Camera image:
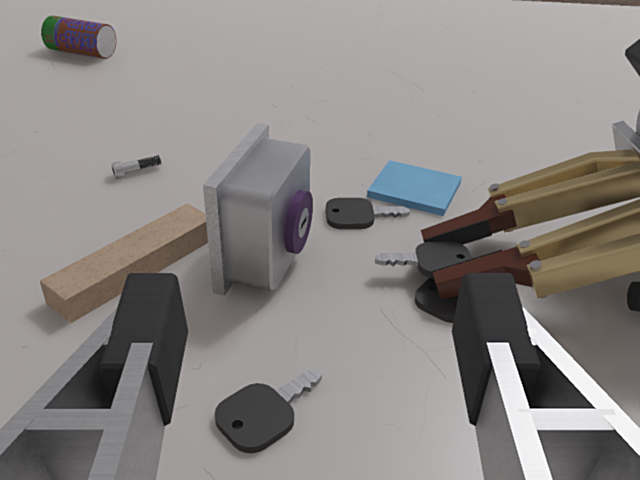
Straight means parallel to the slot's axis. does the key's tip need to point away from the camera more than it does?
yes

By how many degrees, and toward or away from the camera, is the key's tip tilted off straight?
15 degrees, toward the camera.

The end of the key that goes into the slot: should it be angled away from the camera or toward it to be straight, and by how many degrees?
Away from the camera, 15°

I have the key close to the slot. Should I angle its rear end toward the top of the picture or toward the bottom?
Bottom

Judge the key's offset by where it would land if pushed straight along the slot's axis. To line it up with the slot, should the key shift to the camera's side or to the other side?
the camera's side

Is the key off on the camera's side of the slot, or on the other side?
the other side

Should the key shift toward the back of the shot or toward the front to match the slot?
Toward the front

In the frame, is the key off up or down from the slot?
down
